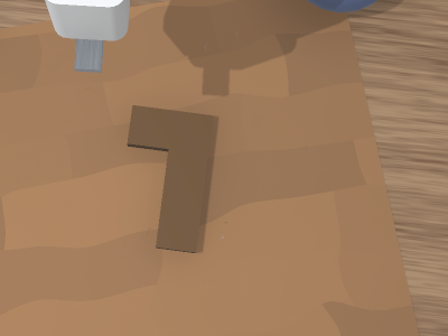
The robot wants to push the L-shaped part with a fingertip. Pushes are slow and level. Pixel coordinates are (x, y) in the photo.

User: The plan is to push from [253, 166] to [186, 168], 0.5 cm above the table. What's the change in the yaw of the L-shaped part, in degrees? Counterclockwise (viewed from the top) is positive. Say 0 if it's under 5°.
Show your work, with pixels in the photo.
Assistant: In the photo, it goes mostly left.
The center of mass is at [176, 169].
The push's line passes through the center of mass.
Pushing left, through the center of mass, slides it with almost no turn.
Answer: 0
